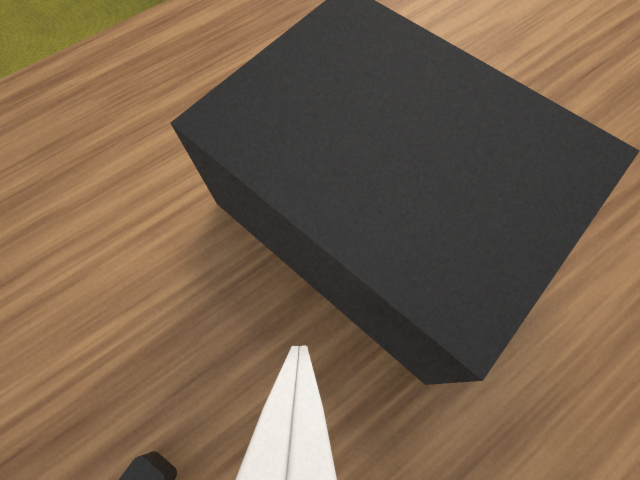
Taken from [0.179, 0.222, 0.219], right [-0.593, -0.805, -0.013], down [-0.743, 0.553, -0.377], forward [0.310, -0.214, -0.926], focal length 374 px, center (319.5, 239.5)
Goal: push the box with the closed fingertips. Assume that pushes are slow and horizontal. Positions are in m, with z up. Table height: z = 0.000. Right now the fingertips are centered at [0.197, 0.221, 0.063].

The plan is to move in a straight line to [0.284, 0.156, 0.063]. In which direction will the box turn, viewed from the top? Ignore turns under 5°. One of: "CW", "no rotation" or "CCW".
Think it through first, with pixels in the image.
The push goes from [299, 350] to [305, 129].
In the image, it goes mostly up.
The center of mass is at [385, 182]. Projected to the push's height, it's at [392, 158].
The push's line passes left of the center of mass.
Pushing up, left of the center of mass, turns it clockwise.
Answer: CW

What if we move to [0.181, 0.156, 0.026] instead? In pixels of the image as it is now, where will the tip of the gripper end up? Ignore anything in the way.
[424, 307]

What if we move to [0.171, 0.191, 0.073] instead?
[402, 356]

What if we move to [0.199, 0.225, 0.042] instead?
[293, 357]

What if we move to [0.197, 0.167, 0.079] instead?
[409, 262]
